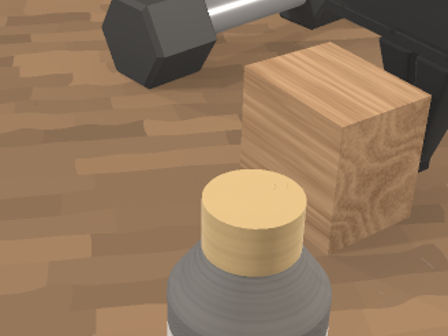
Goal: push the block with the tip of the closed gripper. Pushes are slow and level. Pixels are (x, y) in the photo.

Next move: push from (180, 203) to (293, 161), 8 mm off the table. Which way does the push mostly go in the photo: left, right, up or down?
right

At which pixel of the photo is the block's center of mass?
(328, 143)

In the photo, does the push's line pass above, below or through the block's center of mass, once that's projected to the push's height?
Above it

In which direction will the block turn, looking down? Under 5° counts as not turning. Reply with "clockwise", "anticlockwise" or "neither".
clockwise
